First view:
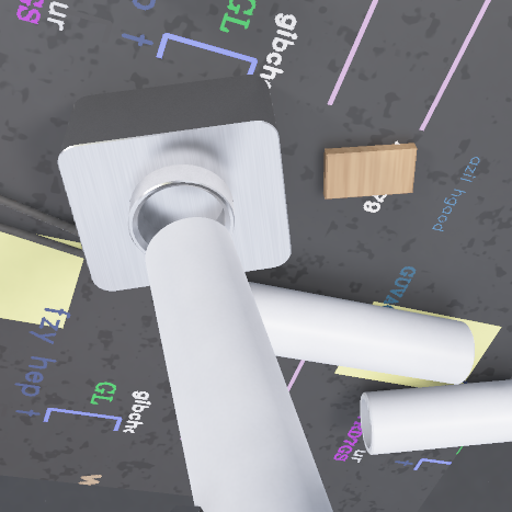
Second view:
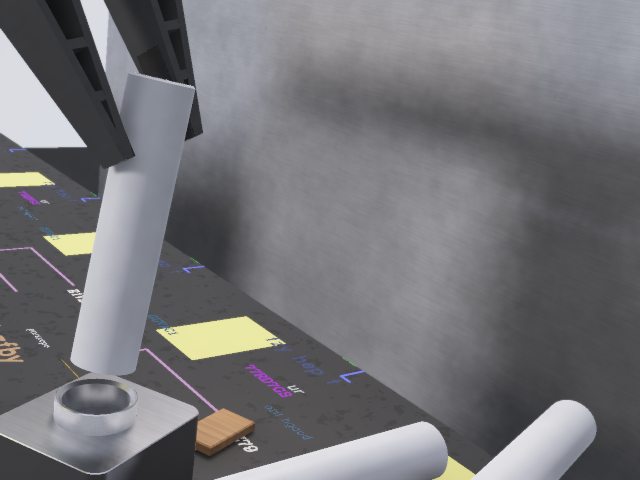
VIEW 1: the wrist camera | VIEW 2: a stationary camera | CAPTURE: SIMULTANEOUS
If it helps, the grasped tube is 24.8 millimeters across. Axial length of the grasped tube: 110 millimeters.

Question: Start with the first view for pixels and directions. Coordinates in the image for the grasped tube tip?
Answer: [189, 253]
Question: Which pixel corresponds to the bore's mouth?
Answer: [181, 224]
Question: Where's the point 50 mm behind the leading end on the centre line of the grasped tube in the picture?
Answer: [230, 396]
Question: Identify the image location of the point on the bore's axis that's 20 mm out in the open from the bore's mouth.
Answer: [181, 270]
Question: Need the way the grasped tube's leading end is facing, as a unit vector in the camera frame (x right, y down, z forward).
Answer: [-0.30, -0.48, 0.82]
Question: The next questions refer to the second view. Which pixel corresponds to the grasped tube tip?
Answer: [103, 363]
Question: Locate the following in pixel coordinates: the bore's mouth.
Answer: [96, 395]
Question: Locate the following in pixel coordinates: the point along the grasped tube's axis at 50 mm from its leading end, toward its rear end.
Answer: [129, 237]
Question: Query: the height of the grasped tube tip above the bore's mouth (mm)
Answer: 13 mm
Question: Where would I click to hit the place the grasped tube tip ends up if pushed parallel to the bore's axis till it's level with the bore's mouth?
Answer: [101, 393]
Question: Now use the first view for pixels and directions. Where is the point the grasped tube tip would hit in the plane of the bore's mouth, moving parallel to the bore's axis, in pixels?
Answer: [189, 224]
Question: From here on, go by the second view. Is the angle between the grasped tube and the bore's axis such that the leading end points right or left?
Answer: left
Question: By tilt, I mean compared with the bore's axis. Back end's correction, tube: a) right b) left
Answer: b
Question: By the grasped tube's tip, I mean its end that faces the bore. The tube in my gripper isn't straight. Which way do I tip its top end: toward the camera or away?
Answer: Toward the camera.
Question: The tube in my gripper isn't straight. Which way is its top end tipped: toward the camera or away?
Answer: Away from the camera.
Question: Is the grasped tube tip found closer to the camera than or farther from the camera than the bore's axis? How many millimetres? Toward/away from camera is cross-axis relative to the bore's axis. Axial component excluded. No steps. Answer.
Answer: farther, 2 mm
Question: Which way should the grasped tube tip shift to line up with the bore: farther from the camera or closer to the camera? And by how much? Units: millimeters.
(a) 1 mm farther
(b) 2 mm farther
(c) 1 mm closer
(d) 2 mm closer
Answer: d
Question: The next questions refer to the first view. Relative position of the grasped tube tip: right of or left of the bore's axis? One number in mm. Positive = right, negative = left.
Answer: +2
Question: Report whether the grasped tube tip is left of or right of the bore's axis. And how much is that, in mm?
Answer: right, 2 mm
